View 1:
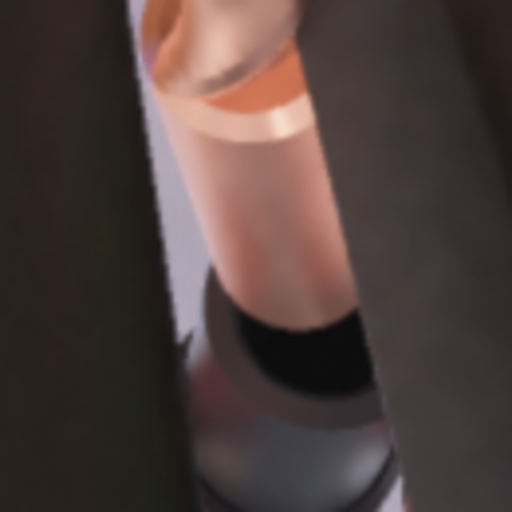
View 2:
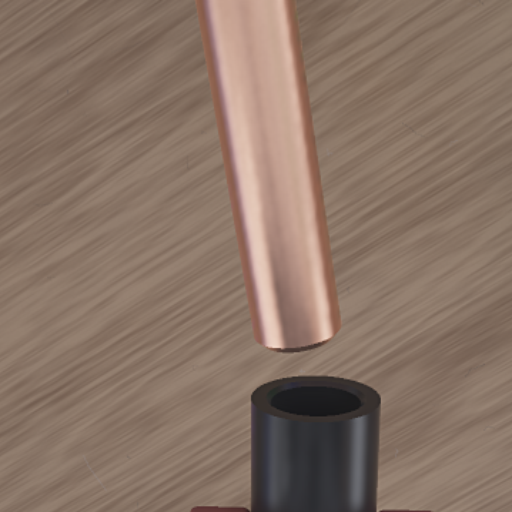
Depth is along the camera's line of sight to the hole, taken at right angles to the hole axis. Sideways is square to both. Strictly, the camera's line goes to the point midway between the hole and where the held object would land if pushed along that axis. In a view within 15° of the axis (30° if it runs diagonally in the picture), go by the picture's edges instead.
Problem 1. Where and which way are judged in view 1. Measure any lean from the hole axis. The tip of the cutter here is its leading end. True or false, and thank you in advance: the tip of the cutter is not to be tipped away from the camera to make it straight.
True
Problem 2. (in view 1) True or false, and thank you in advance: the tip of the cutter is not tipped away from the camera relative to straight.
False
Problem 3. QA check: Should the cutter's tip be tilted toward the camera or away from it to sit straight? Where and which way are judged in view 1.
The tip should be tilted 8° toward the camera.
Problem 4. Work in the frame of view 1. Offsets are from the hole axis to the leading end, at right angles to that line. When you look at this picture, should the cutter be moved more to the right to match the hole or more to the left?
right
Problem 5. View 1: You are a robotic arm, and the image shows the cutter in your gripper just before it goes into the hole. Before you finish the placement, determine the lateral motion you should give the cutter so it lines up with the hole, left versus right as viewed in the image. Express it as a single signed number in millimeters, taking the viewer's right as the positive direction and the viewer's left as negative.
+3 mm
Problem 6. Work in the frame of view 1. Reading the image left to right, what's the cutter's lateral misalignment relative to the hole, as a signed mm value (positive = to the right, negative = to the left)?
-3 mm
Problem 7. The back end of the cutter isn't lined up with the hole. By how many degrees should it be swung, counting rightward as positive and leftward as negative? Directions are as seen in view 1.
+7°
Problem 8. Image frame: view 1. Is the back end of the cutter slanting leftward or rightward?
It slants leftward.
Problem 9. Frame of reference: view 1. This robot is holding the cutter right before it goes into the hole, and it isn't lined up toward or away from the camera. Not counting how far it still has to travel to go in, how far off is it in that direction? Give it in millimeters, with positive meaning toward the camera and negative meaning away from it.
-1 mm
